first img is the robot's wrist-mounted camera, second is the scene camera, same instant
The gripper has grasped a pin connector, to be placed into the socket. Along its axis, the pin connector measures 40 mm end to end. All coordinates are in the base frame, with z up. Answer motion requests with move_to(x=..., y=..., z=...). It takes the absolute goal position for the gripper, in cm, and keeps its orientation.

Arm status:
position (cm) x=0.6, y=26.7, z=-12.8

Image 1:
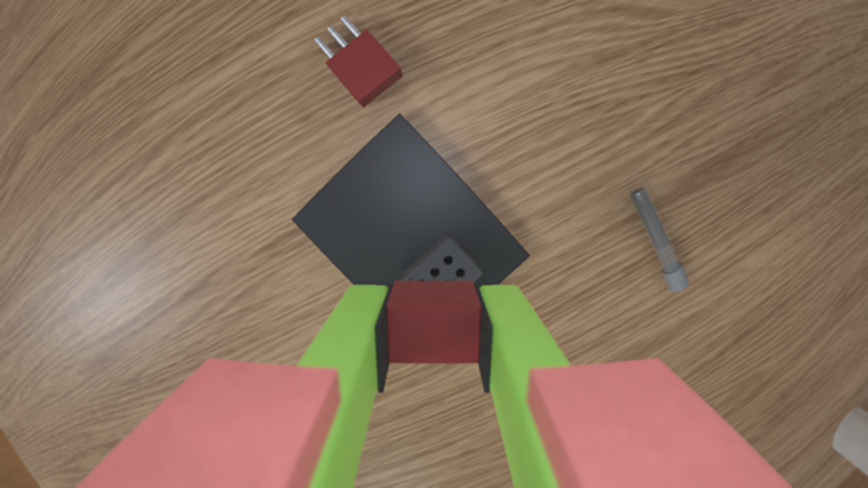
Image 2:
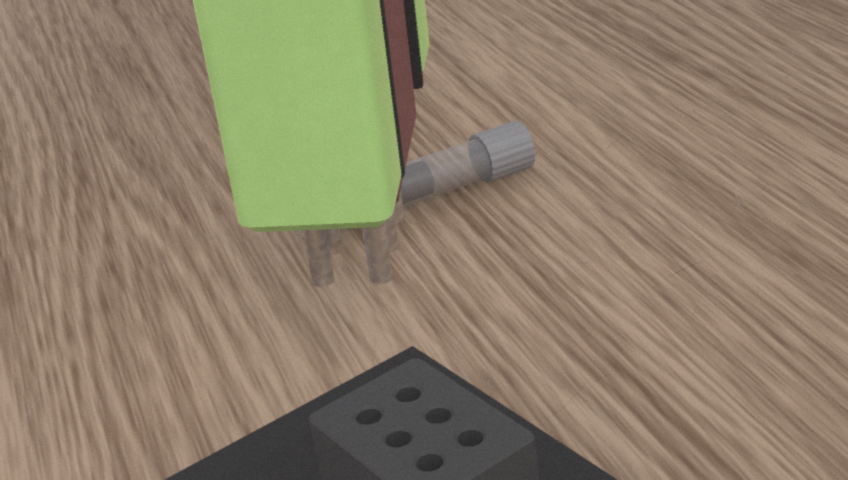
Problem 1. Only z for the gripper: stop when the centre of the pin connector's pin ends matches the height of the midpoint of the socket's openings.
move_to(x=0.6, y=26.7, z=-16.3)
